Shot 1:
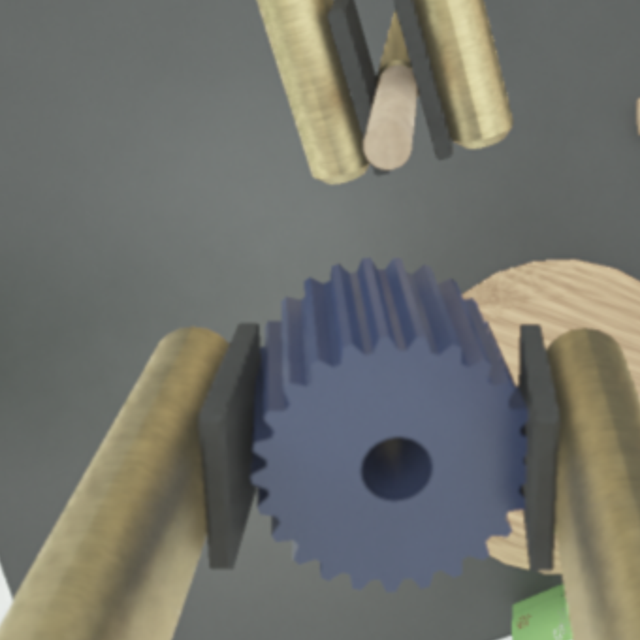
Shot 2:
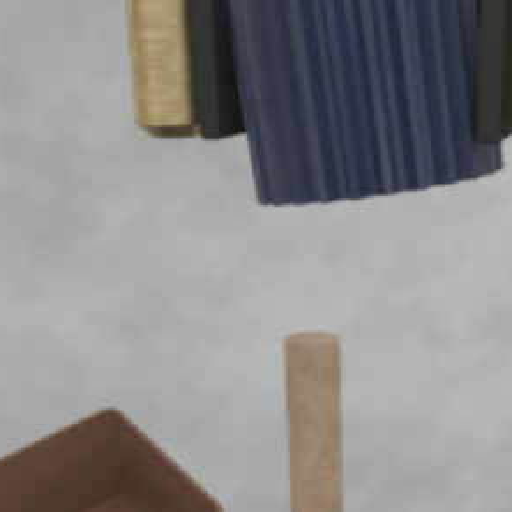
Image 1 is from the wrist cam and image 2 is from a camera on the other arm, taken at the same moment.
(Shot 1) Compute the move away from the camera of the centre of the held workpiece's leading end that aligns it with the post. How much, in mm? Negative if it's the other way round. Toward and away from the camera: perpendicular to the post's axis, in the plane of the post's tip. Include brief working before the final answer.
Shot 1: leading end at x=377, y=372, post at x=387, y=146
Shot 2: leading end at x=380, y=184, post at x=311, y=338
Let g be the gap along the axis, d the offset away from shot 1's camera, and s the offset to the right in shot 1
s ≈ 2.7 mm
In shot 1 it looks 26.1 mm out along the axis: 0.24 g + 0.97 d - 0.04 s = 26.1
In shot 2 it looks 17.4 mm out along the axis: 0.97 g + 0.21 d + 0.11 s = 17.4
Solving: g = 12.4 mm, d = 23.9 mm
Answer: -23.9
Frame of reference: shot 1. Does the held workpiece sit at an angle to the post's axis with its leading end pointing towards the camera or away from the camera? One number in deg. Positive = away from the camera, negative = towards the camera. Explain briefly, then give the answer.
Leading end at x=377, y=372
20 mm back along its center line: x=393, y=451
If it were straight, that would be at x=367, y=453
The difference has a component of 4.1 px towards the camera
At about 8.72 px/mm, that's 4.1 / 8.72 = 0.5 mm
Its rear end leans asin(0.5 / 20) = 1° that way, so its leading end points away from the camera
Answer: 1
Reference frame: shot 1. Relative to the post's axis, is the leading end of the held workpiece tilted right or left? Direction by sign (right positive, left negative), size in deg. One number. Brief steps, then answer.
Leading end at x=377, y=372
20 mm back along its center line: x=393, y=451
If it were straight, that would be at x=367, y=453
The difference has a component of 25.6 px right
At about 9.81 px/mm, that's 25.6 / 9.81 = 2.6 mm
Its rear end leans asin(2.6 / 20) = 7° that way, so its leading end points left
Answer: -7
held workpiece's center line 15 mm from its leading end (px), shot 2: x=362, y=46
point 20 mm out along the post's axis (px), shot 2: x=306, y=130
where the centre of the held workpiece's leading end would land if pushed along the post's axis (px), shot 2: x=381, y=291
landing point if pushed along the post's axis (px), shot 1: x=382, y=332
